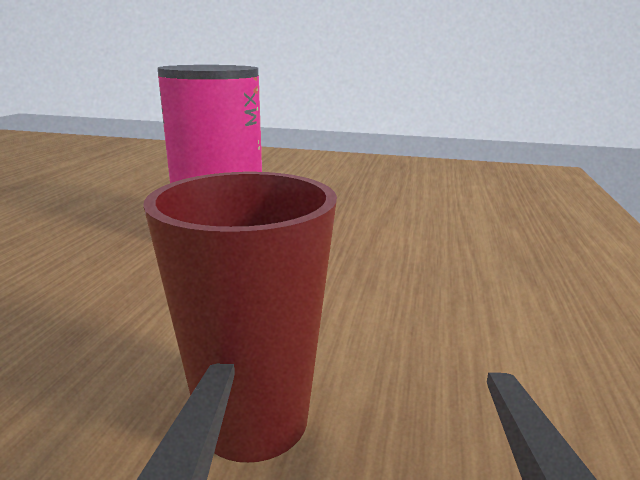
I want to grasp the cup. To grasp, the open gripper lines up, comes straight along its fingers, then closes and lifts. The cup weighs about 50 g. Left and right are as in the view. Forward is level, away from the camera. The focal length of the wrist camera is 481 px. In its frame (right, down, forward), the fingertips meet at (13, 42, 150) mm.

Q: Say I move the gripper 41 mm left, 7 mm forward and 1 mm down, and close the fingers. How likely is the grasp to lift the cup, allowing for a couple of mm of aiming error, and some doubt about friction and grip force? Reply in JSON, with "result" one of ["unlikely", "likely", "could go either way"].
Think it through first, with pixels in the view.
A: Open fingertips: (111, 357) and (352, 364)
Their height above the table: 45 mm
Way in: clear.
The fingers overlap it by 5 mm from their tips.
They only catch its edge, so the first finger pushes it aside.
Answer: {"result": "unlikely"}
